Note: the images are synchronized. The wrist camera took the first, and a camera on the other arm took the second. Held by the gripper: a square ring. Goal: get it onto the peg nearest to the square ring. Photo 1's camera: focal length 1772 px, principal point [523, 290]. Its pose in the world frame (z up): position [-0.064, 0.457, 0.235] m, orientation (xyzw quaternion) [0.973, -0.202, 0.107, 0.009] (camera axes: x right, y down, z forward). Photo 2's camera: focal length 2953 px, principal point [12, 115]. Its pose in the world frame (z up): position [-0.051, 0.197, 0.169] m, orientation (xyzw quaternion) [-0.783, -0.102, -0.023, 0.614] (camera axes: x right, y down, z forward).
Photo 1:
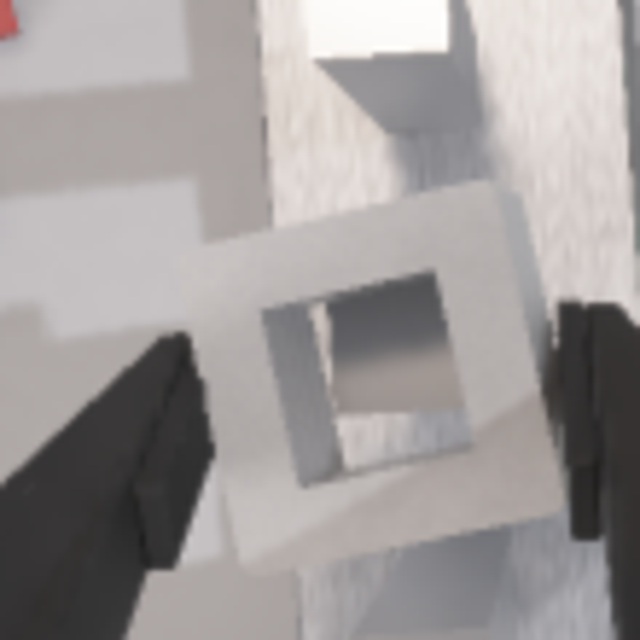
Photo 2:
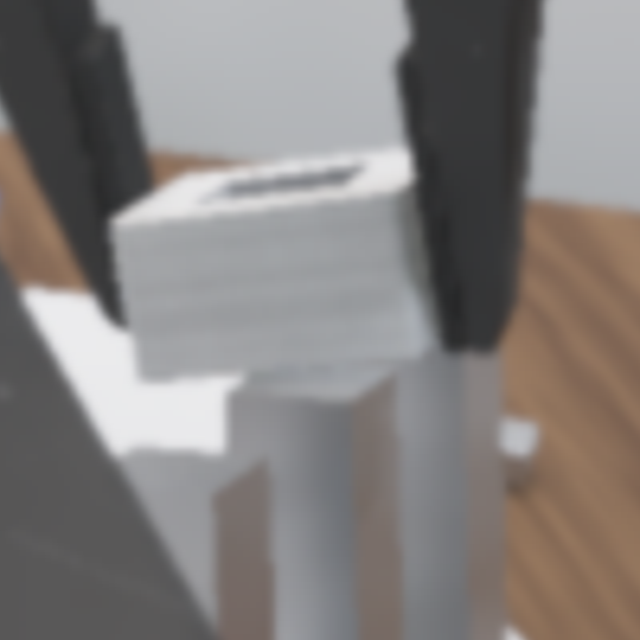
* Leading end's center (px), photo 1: [407, 369]
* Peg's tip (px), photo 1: [399, 342]
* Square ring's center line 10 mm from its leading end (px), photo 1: [379, 376]
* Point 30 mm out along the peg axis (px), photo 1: [359, 351]
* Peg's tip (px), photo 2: [310, 380]
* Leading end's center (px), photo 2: [308, 340]
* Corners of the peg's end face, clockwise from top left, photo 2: [222, 391], [272, 361], [396, 369], [350, 400]
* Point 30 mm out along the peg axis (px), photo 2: [299, 45]
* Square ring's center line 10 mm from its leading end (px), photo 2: [290, 229]
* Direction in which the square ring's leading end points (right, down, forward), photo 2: [0.16, 0.98, 0.09]
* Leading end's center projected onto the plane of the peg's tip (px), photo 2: [310, 387]
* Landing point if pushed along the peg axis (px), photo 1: [411, 368]
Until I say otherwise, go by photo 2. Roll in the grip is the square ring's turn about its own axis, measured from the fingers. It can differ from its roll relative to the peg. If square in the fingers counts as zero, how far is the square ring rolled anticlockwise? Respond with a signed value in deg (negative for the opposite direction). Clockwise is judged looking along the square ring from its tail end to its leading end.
+9
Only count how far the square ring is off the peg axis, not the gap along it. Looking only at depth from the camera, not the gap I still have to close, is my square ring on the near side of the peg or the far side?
It's on the near side.
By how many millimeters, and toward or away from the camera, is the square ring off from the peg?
2.4 mm toward the camera.
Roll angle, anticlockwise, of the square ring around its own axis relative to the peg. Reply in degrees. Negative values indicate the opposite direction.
+9
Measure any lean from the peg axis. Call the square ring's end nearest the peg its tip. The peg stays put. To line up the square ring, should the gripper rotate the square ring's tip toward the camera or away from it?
Rotate the tip 2° away from the camera.
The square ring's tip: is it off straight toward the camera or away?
Toward, by 2°.
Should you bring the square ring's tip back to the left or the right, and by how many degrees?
The left, 7°
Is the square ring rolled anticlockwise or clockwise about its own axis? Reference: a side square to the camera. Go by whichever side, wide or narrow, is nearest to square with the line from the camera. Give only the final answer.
Clockwise
